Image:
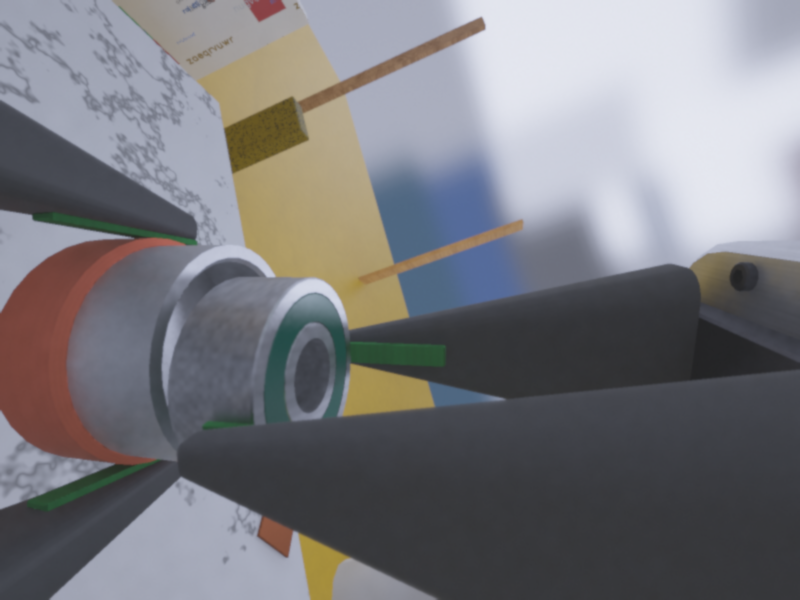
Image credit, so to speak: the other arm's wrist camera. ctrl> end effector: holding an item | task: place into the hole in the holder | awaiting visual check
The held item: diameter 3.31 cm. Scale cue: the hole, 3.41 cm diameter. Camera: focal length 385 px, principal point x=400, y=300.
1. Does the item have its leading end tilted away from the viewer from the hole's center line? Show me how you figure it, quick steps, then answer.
Leading end at x=245, y=369
10 mm back along its center line: x=295, y=373
If it were straight, that would be at x=297, y=372
The difference has a component of 1.5 px toward the viewer
At about 2.66 px/mm, that's 1.5 / 2.66 = 0.6 mm
Its back end leans asin(0.6 / 10) = 3° that way, so its leading end points away from the viewer
=> yes

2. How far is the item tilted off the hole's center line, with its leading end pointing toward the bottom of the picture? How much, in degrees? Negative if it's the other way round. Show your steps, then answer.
Leading end at x=245, y=369
10 mm back along its center line: x=295, y=373
If it were straight, that would be at x=297, y=372
The difference has a component of 1.0 px toward the bottom of the picture
At about 5.91 px/mm, that's 1.0 / 5.91 = 0.2 mm
Its back end leans asin(0.2 / 10) = 1° that way, so its leading end points toward the top of the picture
=> -1

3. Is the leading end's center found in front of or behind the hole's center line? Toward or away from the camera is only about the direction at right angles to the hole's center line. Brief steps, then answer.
Leading end at x=245, y=369, hole at x=237, y=351
Gap along the axis ≈ 4.4 mm
Pushed straight in, it lands at x=224, y=368
Its miss has a component of 11.3 px toward the viewer
Scale that way ≈ 3.35 px/mm
Offset = 11.3 / 3.35 = 3.4 mm
=> in front
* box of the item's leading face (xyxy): [168, 277, 294, 469]
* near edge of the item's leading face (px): x=169, y=368
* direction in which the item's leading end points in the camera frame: [-0.96, -0.02, 0.26]
